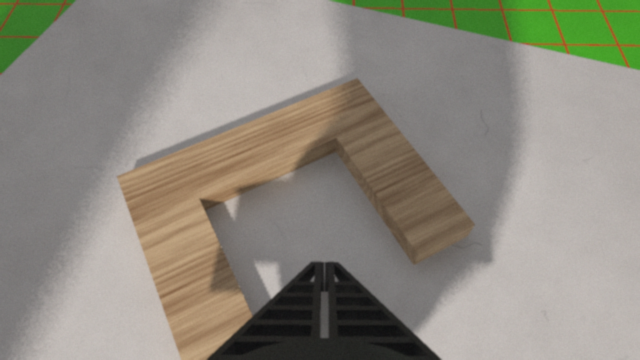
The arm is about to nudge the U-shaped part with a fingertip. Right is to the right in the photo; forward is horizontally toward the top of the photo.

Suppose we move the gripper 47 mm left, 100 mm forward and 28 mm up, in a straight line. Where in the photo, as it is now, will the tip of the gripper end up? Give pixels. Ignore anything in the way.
(218, 31)

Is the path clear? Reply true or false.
true

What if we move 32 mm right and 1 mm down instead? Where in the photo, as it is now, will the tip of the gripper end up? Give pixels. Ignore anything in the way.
(408, 267)

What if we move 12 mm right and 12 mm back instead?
(358, 296)
